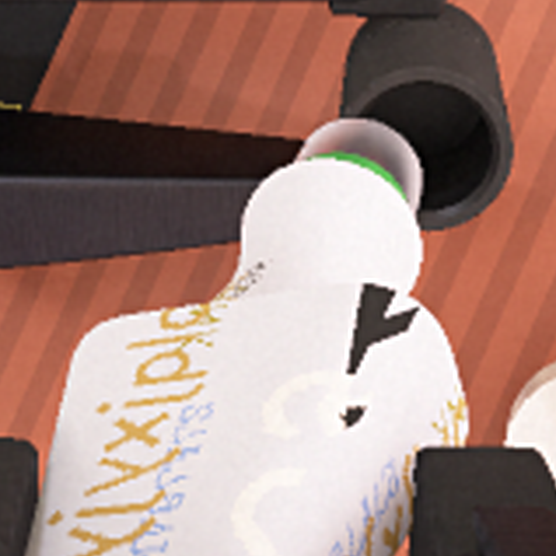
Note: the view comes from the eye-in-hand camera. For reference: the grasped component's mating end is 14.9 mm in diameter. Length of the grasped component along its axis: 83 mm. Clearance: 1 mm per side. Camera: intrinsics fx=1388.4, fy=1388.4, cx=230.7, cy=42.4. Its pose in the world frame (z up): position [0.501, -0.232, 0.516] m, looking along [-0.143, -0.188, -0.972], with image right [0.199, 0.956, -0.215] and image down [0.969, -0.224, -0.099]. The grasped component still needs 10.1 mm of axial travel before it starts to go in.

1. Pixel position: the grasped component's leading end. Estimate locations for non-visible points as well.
(361, 170)
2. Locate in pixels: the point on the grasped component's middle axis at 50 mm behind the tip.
(265, 395)
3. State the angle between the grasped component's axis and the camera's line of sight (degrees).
24°
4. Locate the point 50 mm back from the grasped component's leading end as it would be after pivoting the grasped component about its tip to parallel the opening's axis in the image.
(344, 399)
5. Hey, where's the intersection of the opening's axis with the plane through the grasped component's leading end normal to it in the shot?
(424, 183)
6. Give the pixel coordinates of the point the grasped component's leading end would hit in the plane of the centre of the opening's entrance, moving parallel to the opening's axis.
(363, 139)
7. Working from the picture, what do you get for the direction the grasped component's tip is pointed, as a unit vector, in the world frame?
[-0.37, 0.13, -0.92]
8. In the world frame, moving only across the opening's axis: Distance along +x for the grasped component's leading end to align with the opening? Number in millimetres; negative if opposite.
+3.0
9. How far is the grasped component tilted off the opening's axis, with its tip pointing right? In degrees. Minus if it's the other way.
+8
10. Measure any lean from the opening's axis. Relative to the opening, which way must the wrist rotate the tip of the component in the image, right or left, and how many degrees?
Left, 8 degrees
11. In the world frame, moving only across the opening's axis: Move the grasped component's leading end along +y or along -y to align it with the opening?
+y
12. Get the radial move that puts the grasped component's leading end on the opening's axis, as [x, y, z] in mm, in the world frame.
[3.0, 6.8, -1.3]
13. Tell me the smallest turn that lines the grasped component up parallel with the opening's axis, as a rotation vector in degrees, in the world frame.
[-7, 2, 3]
